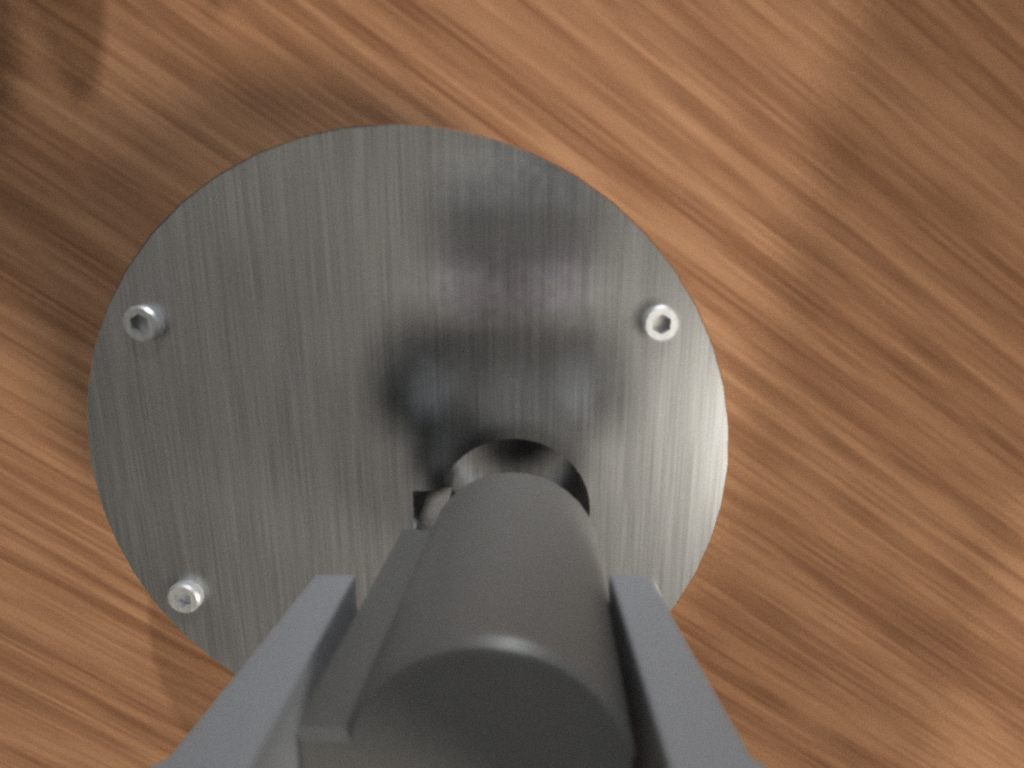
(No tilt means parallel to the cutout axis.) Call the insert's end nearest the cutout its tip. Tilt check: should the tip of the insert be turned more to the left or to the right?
left
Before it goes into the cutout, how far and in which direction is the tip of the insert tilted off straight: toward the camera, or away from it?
3° away from the camera
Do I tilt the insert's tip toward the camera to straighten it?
Yes.
